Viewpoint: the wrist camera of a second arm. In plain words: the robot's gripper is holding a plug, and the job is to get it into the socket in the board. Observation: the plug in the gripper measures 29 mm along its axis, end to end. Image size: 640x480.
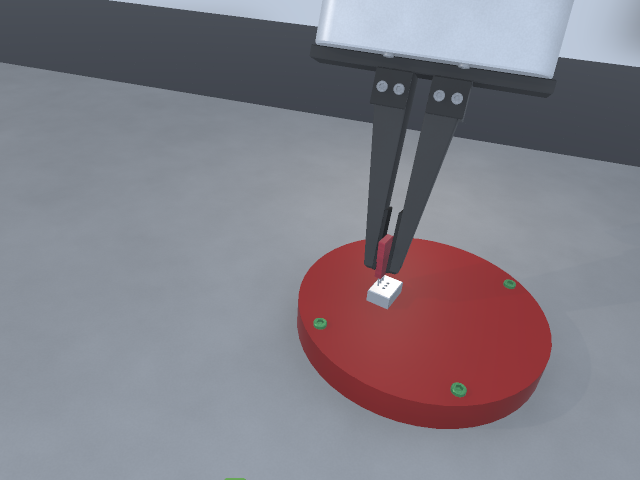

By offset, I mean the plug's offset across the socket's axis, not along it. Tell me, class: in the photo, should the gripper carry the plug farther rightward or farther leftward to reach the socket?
It should carry it farther rightward.

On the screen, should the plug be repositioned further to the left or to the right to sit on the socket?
It should be repositioned further to the right.

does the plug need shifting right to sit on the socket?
yes

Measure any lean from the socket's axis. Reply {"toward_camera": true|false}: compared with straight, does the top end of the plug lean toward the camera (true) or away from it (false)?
{"toward_camera": true}

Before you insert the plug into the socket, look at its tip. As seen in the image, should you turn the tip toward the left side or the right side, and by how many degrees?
The left side, 2 degrees

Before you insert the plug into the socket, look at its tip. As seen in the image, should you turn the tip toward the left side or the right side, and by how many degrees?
The left side, 2 degrees
